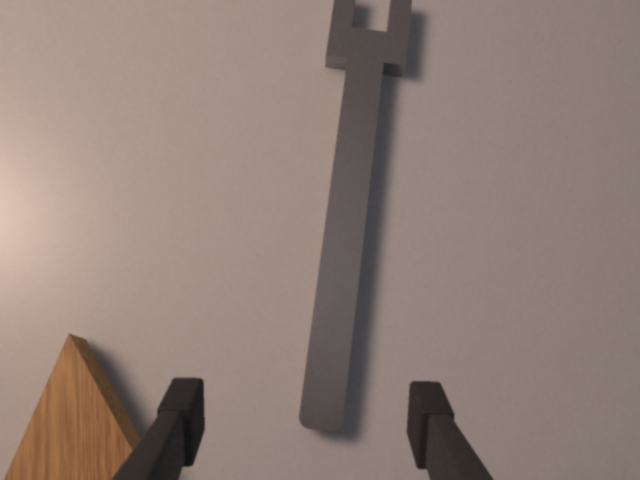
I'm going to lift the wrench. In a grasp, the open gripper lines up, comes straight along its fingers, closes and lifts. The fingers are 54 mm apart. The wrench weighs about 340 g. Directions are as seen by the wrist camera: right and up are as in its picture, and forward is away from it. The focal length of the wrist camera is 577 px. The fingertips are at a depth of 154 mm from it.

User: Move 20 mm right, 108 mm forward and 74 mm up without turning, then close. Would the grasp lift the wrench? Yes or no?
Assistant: Yes

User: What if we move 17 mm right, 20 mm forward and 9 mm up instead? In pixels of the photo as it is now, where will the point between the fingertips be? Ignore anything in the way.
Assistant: (366, 357)

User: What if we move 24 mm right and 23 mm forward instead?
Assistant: (387, 384)

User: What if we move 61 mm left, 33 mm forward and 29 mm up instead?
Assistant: (119, 286)

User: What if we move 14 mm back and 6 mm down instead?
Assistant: (305, 447)

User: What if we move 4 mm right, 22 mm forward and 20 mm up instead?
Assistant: (322, 318)
